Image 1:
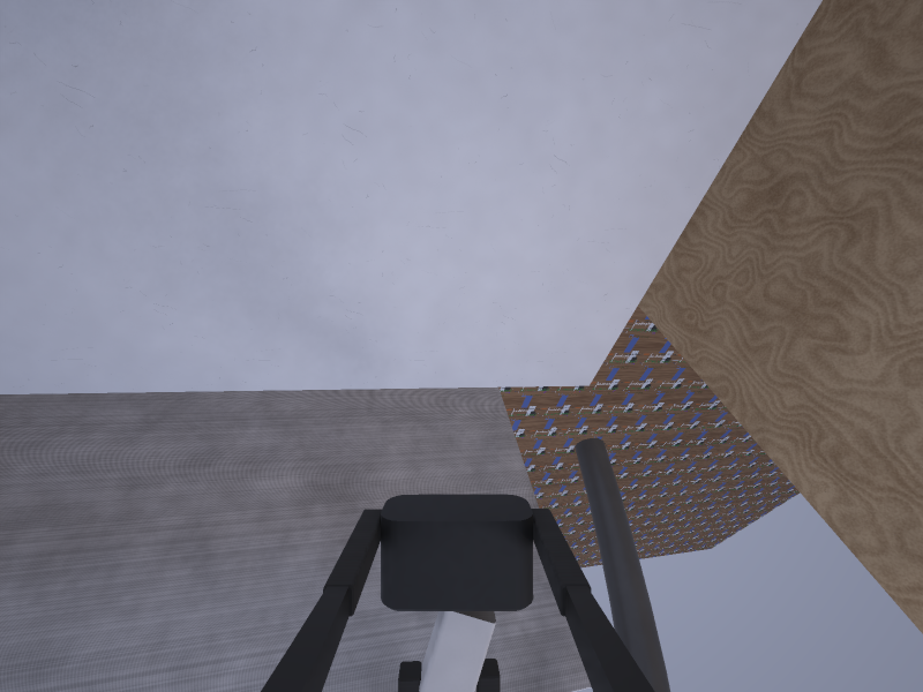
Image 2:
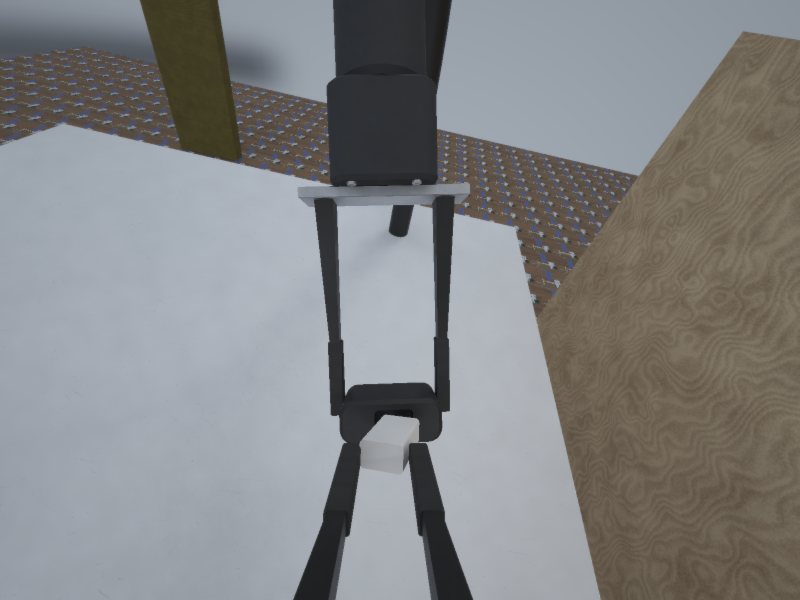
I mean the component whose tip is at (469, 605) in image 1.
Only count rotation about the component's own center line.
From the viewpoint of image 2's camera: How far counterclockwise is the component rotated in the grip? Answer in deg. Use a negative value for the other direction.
0
